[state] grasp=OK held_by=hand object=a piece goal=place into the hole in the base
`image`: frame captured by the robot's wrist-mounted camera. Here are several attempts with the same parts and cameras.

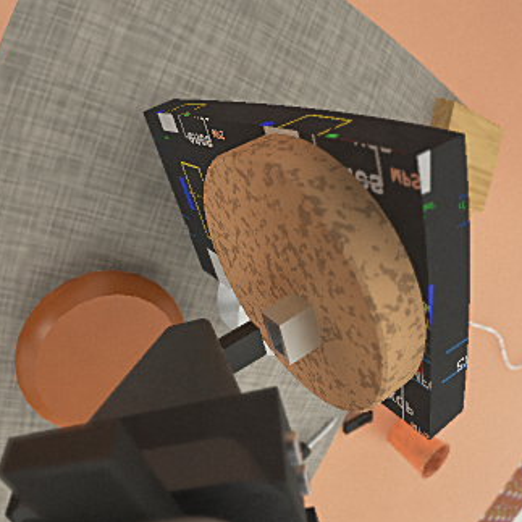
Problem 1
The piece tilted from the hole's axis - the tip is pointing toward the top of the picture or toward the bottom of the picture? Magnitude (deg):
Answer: Down, 1°
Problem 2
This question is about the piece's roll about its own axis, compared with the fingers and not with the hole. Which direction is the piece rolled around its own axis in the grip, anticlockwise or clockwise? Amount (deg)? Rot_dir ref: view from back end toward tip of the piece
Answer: Clockwise, 2°
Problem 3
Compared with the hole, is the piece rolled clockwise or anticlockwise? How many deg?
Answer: Clockwise, 2°
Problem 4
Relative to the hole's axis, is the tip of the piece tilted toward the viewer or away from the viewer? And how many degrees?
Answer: Toward, 2°
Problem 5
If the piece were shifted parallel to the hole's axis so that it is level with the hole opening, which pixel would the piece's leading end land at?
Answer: (265, 332)
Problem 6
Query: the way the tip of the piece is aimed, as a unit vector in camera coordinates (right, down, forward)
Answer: [0.85, -0.49, 0.21]

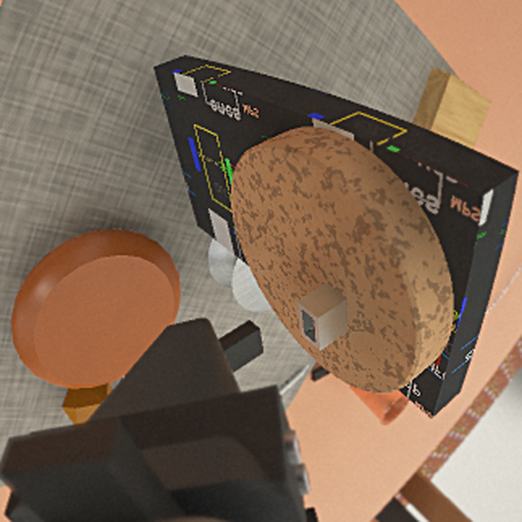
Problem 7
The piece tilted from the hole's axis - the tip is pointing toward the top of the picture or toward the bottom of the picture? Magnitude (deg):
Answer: 0°
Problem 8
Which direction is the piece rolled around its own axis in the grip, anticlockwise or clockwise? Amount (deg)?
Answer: Clockwise, 9°
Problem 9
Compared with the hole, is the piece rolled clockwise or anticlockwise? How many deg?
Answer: Anticlockwise, 2°
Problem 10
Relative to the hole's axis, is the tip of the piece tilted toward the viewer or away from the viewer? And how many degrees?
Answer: Away, 3°
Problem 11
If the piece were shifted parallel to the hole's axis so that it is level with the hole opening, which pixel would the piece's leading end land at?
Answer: (294, 311)
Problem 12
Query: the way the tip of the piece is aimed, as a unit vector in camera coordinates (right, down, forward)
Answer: [0.81, -0.51, 0.31]

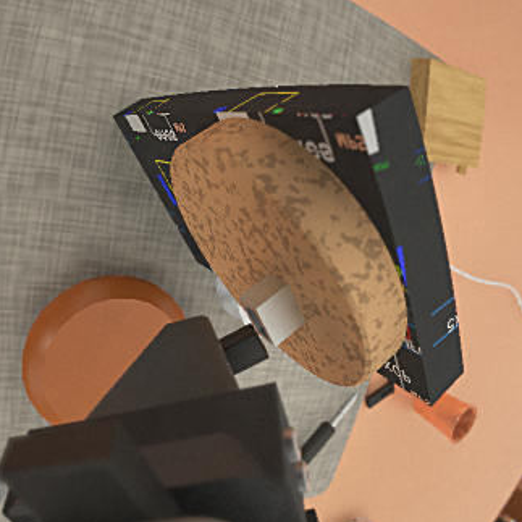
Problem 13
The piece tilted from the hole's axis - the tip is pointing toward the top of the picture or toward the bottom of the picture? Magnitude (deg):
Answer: Down, 12°
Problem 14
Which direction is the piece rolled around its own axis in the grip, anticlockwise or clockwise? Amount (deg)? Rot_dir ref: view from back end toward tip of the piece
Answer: Clockwise, 3°
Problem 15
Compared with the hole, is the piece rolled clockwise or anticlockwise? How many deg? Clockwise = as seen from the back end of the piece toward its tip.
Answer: Clockwise, 2°
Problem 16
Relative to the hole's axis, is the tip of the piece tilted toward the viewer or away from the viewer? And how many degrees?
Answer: Toward, 18°
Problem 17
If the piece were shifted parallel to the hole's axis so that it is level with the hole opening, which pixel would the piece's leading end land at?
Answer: (267, 335)
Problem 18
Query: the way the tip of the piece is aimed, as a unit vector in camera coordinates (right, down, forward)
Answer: [0.88, -0.45, -0.14]

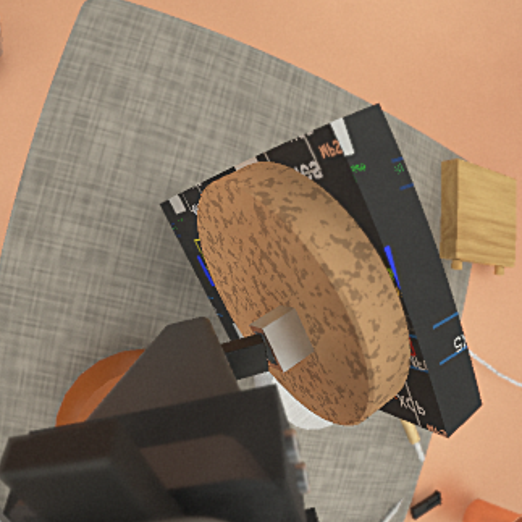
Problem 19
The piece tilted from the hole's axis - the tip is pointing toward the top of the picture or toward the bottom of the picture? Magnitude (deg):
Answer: Down, 18°
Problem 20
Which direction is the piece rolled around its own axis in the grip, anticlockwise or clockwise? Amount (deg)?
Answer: Anticlockwise, 1°
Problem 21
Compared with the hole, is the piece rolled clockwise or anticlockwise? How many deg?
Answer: Clockwise, 21°
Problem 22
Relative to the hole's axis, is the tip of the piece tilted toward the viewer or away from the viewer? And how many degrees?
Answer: Toward, 10°
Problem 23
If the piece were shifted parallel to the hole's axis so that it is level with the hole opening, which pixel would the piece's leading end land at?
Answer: (269, 349)
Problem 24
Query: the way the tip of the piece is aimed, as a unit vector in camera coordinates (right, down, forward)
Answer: [0.96, -0.26, 0.06]

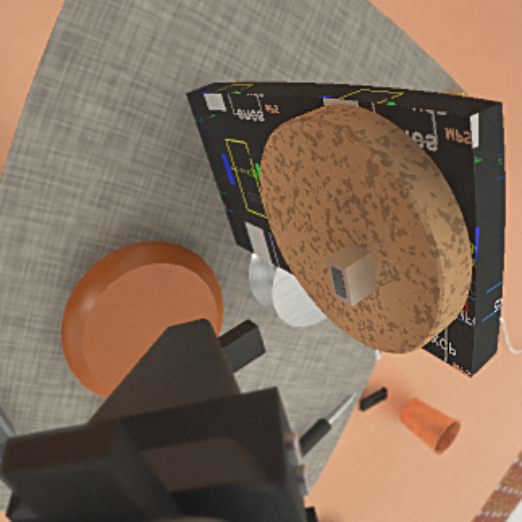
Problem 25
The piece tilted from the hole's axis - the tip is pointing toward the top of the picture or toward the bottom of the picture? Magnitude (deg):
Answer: 0°
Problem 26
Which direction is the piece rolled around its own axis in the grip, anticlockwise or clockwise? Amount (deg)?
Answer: 0°
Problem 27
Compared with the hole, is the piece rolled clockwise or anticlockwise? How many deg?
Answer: 0°
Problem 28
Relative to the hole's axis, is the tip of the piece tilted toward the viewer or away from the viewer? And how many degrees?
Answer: 0°
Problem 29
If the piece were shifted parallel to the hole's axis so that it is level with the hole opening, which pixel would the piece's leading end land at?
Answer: (338, 282)
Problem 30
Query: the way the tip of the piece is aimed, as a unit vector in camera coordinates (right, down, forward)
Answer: [0.82, -0.52, 0.25]

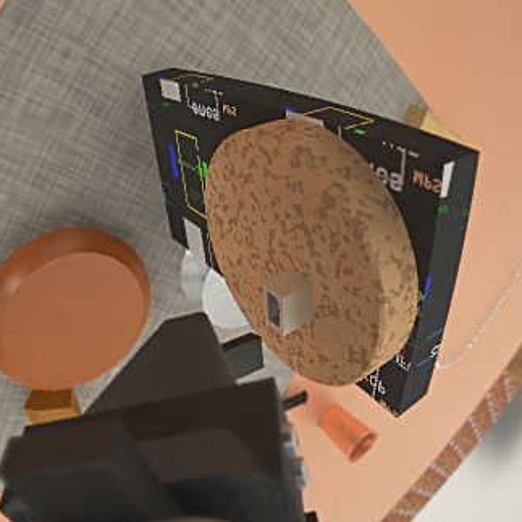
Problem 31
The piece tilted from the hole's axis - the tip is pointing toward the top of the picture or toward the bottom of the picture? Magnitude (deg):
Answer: Down, 6°
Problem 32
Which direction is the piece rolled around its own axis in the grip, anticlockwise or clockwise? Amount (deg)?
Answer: Anticlockwise, 6°
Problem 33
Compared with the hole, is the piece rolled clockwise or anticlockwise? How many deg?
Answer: Anticlockwise, 16°
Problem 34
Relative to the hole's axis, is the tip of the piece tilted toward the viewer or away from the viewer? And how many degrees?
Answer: Away, 10°
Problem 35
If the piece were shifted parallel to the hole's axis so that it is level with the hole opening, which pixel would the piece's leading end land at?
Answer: (279, 337)
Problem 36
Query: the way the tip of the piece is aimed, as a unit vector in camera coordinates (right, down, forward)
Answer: [0.81, -0.31, 0.50]

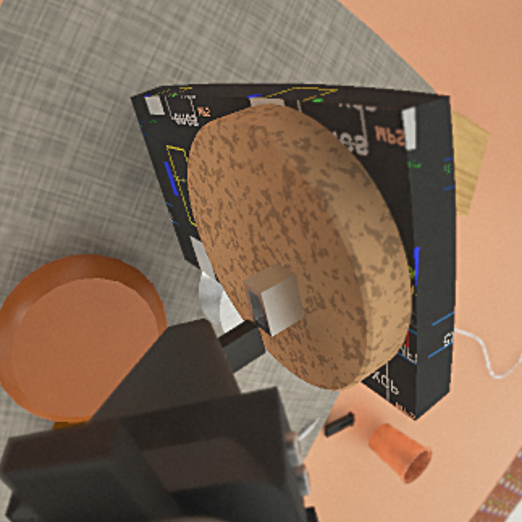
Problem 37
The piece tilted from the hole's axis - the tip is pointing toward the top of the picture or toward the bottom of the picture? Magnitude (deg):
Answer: Up, 2°
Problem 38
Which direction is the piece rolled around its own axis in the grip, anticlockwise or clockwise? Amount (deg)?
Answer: 0°
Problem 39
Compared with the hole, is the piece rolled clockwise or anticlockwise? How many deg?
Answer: 0°
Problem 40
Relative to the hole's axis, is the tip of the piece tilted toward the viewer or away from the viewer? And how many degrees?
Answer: Toward, 2°
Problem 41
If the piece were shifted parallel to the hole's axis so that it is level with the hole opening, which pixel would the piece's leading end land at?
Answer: (258, 334)
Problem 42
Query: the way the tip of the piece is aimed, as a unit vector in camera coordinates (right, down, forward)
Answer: [0.82, -0.52, 0.25]

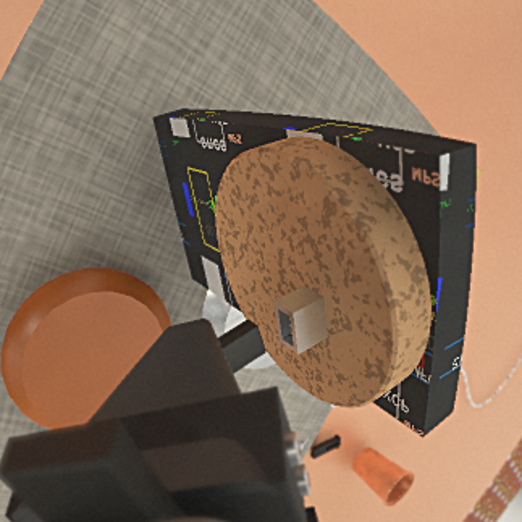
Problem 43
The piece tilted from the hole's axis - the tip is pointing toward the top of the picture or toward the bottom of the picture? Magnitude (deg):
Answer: Up, 5°
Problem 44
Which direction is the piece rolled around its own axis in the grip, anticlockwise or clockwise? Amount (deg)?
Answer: 0°
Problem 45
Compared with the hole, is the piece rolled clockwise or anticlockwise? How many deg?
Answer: 0°
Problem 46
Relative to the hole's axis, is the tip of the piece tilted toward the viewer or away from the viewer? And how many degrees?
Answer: Toward, 6°
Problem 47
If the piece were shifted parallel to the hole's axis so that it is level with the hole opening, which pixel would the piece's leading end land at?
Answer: (278, 324)
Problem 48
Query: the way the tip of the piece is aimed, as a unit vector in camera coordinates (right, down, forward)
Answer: [0.82, -0.52, 0.25]
